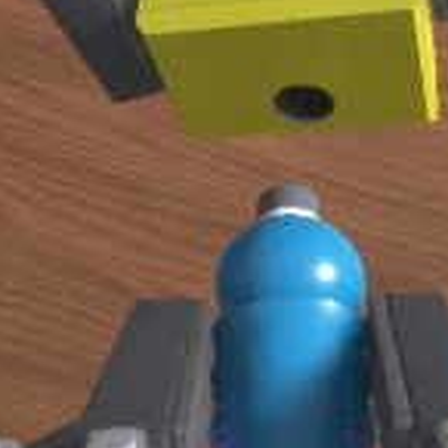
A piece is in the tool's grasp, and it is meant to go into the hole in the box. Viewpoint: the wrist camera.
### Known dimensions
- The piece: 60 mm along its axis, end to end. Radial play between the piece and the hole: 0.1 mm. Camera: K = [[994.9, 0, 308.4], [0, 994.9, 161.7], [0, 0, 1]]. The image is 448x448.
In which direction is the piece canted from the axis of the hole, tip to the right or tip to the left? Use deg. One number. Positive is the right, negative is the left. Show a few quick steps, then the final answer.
Tip at (287, 200)
30 mm back along its center line: (291, 367)
If it were straight, that would be at (278, 367)
The difference has a component of 13.0 px to the right
At about 6.59 px/mm, that's 13.0 / 6.59 = 2.0 mm
Its rear end leans asin(2.0 / 30) = 4° that way, so its tip points to the left
Final answer: -4
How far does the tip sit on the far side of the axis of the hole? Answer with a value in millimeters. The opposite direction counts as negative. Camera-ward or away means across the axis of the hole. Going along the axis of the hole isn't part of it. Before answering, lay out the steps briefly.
Tip at (287, 200), hole at (304, 104)
Gap along the axis ≈ 21.8 mm
Pushed straight in, it lands at (293, 98)
Its miss has a component of 5.2 px nearer to the camera
Scale that way ≈ 3.39 px/mm
Offset = 5.2 / 3.39 = 1.5 mm
Final answer: -1.5
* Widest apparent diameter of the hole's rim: 57 px
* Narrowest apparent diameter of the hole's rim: 35 px
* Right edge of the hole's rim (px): (332, 105)
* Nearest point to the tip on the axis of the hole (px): (298, 205)
